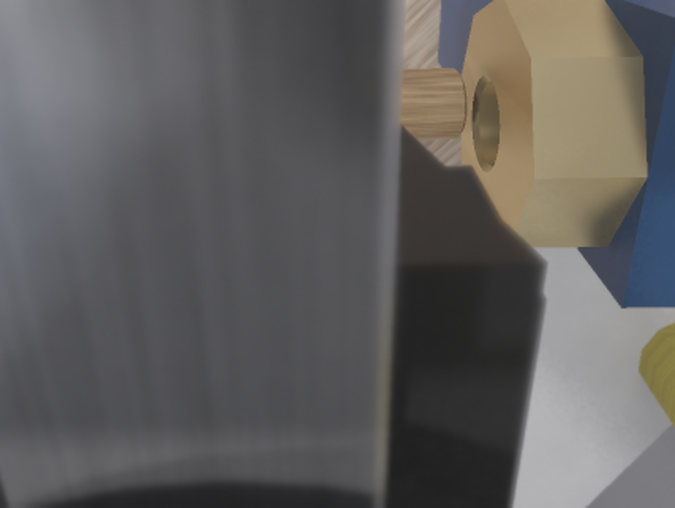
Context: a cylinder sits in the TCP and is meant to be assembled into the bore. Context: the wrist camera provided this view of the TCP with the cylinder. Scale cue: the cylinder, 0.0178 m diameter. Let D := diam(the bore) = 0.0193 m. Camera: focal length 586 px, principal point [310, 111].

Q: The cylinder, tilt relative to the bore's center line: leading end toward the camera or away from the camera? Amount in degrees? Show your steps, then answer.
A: If it were straight, the cylinder would be seen about 77° from end-on
It's seen about 72° from end-on
Its tail end leans 77 - 72 = 5° toward the camera, so its leading end points away from the camera
Final answer: Away, 5°

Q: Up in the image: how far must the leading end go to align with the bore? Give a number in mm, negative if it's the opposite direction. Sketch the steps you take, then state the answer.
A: Leading end at [456, 103], bore at [484, 123]
Gap along the axis ≈ 3.4 mm
Pushed straight in, it lands at [469, 103]
Its miss has a component of 20.6 px up in the image
Scale that way ≈ 4.19 px/mm
Offset = 20.6 / 4.19 = 4.9 mm
Final answer: -4.9

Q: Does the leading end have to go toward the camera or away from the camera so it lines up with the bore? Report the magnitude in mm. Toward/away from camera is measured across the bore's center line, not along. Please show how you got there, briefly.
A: Leading end at [456, 103], bore at [484, 123]
Gap along the axis ≈ 3.4 mm
Pushed straight in, it lands at [469, 103]
Its miss has a component of 14.6 px away from the camera
Scale that way ≈ 1.15 px/mm
Offset = 14.6 / 1.15 = 12.7 mm
Final answer: Toward, 12.7 mm

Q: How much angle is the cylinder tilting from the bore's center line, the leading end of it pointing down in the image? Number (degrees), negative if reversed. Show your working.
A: Leading end at [456, 103]
10 mm back along its center line: [416, 104]
If it were straight, that would be at [415, 104]
The difference has a component of 0.8 px down in the image
At about 4.02 px/mm, that's 0.8 / 4.02 = 0.2 mm
Its tail end leans asin(0.2 / 10) = 1° that way, so its leading end points up in the image
Final answer: -1

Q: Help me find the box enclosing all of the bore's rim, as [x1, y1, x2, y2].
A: [473, 81, 497, 165]

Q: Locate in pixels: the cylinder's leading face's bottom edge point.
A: [457, 135]

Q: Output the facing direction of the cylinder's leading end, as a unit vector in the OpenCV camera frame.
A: [1.00, -0.03, 0.08]

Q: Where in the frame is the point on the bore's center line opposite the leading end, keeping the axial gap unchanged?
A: [469, 123]
